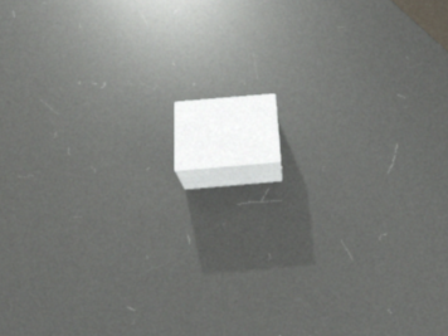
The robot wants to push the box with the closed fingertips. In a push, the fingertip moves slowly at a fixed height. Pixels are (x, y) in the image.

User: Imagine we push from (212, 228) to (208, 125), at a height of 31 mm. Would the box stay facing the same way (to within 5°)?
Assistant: No
